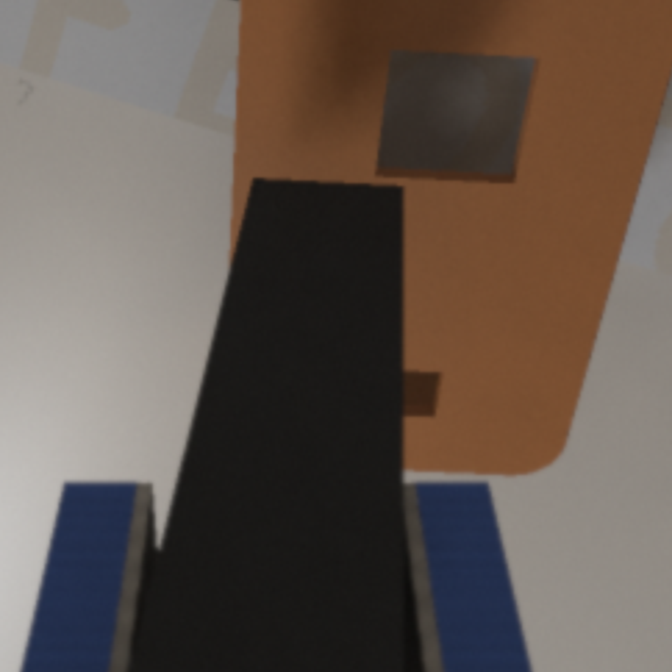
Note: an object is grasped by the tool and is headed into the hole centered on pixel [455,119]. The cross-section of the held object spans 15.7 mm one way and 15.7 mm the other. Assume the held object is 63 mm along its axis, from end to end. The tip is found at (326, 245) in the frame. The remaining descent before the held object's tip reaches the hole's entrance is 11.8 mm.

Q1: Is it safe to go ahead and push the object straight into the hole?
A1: No. Swing the object's back end 5 degrees right and 4 degrees away from the camera, pivoting on its tip. Turn it 3 degrees clockwise, as seen from its back end. Move the object 16 mm right and 6 mm toward the camera. Then push it straight in.

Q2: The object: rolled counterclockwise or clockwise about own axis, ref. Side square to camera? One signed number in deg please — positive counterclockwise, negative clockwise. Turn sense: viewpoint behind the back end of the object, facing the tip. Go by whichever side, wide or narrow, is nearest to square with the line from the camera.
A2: +4

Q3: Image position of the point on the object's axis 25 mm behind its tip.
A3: (307, 404)

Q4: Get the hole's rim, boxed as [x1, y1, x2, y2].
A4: [374, 49, 541, 183]

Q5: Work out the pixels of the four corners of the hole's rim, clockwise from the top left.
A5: (390, 49), (541, 57), (514, 183), (374, 176)

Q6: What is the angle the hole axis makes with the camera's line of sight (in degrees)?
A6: 31

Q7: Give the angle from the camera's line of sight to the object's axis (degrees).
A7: 34

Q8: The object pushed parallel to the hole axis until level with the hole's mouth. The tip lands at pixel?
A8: (323, 184)

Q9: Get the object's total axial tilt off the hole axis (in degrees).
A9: 6
